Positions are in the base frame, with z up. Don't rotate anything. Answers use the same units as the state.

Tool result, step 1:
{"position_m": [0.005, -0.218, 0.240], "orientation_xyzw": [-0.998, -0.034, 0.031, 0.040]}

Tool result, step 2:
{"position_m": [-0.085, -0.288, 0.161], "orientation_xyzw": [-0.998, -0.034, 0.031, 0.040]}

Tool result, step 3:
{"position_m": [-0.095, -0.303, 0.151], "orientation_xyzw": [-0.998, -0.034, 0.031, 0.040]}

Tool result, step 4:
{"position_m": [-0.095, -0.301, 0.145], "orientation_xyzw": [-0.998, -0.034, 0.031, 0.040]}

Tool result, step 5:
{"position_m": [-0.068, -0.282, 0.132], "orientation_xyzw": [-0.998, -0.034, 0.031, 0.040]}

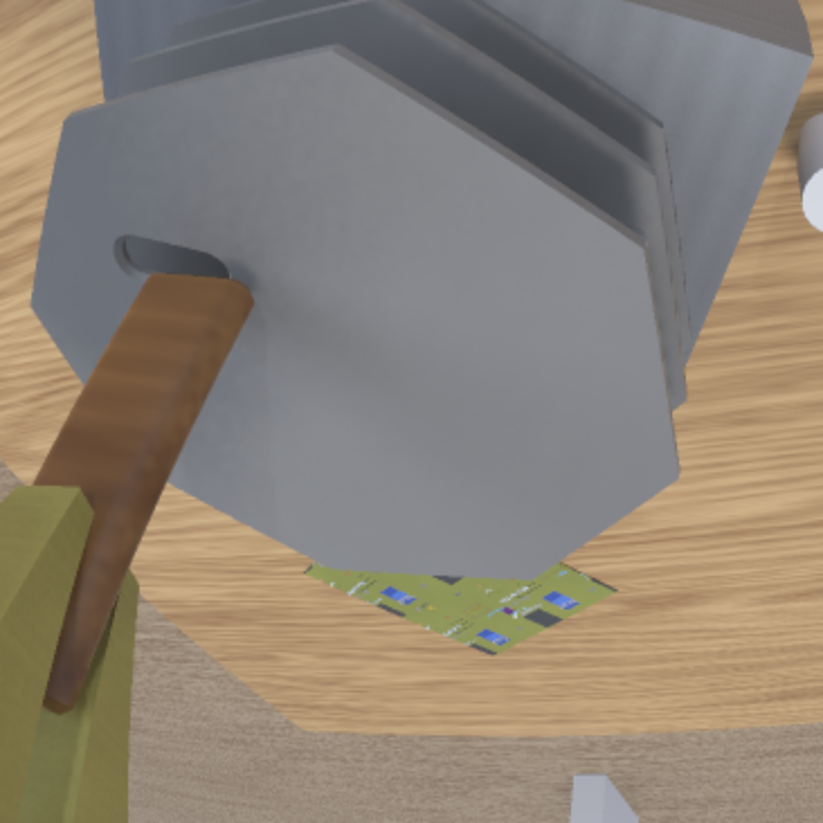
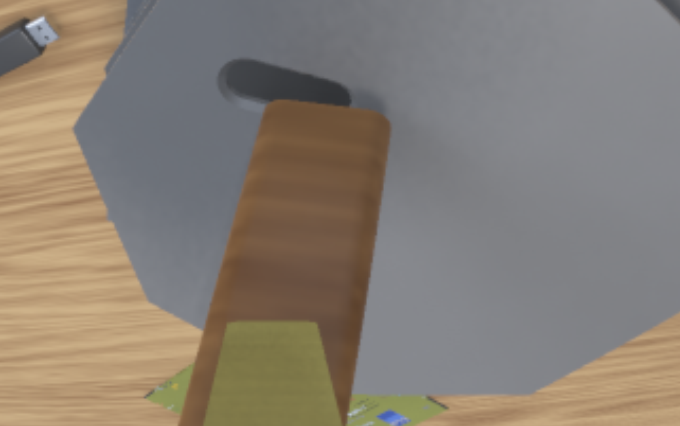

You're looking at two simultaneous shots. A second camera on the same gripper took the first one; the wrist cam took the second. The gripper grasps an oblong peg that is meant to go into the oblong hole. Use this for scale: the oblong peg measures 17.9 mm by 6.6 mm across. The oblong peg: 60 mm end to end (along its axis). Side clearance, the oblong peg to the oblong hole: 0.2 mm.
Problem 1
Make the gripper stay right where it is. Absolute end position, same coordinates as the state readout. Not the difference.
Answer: [-0.068, -0.282, 0.132]

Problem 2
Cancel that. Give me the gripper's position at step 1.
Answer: [0.005, -0.218, 0.240]
